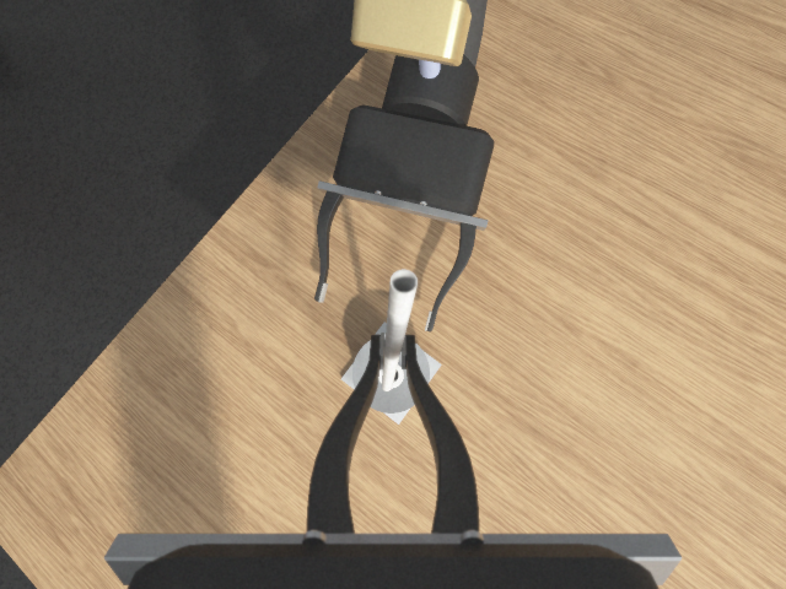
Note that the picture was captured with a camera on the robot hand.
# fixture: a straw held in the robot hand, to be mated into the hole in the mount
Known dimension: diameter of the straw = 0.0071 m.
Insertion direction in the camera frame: [0.00, 0.18, 0.98]
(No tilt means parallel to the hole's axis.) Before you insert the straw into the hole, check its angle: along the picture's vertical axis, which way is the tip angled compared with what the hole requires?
Down
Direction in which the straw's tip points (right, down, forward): [-0.04, 0.39, 0.92]
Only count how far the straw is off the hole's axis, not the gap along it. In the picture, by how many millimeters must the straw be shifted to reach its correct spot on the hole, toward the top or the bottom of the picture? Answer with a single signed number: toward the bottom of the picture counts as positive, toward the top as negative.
-6.5 mm
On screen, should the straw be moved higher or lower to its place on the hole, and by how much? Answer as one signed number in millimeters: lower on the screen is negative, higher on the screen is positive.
+6.5 mm
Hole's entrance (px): [390, 375]
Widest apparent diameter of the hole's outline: 16 px
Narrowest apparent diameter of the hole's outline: 15 px
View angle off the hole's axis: 2°
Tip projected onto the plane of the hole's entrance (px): [387, 384]
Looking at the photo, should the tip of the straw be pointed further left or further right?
It should be pointed further right.
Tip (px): [386, 385]
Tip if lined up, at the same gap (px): [390, 375]
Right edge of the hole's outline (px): [398, 375]
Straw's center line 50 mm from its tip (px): [389, 370]
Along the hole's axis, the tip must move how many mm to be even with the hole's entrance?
Unclear when looking along the axis: probably 0 to 16 mm. A look from the side would settle it.
